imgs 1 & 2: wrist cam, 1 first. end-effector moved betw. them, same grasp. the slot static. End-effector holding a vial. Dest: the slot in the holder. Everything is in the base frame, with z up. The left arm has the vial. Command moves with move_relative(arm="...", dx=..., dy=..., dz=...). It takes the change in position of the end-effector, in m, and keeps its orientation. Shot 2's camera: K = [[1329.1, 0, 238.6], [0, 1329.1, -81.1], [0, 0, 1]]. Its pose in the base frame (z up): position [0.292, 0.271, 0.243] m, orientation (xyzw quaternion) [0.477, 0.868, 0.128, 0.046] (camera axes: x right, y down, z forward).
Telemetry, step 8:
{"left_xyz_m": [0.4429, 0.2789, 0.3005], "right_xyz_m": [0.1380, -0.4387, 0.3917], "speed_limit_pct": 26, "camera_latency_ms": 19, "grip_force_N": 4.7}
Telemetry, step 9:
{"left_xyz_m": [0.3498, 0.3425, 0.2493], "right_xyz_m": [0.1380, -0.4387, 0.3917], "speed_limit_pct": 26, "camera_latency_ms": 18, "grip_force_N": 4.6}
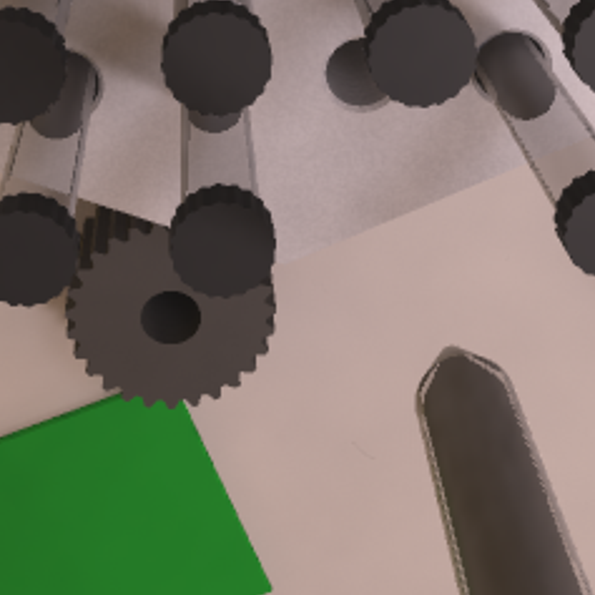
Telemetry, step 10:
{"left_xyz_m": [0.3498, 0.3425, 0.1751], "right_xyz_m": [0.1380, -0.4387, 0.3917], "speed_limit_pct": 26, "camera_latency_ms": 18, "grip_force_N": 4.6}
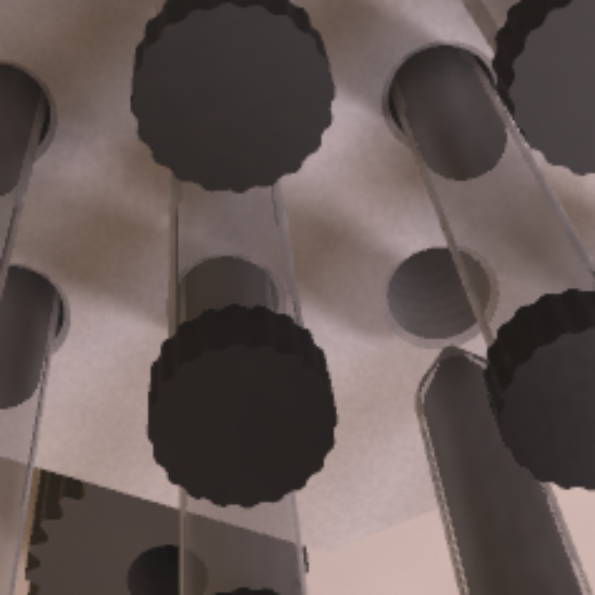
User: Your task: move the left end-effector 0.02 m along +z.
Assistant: move_relative(arm="left", dx=0.0000, dy=0.0000, dz=0.0200)
